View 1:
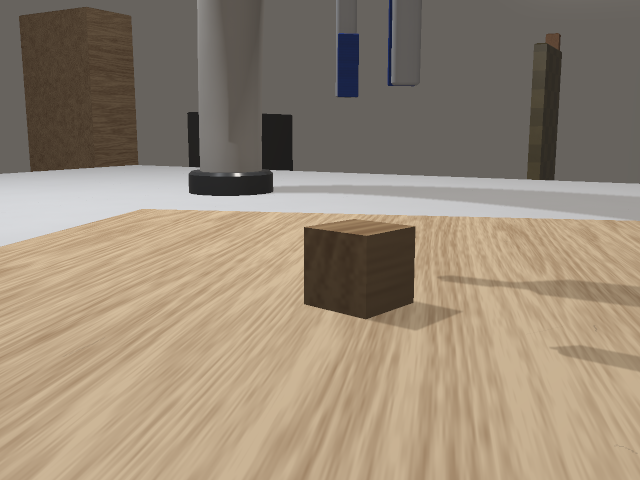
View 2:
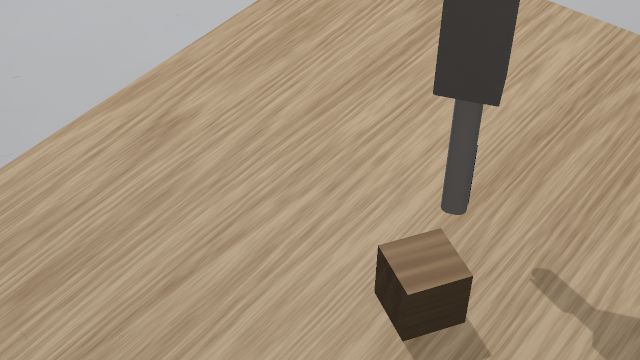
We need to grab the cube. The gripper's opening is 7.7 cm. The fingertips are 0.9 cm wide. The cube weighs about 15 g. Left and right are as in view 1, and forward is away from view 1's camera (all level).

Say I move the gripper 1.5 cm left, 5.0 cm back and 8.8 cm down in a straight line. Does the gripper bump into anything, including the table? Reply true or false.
true
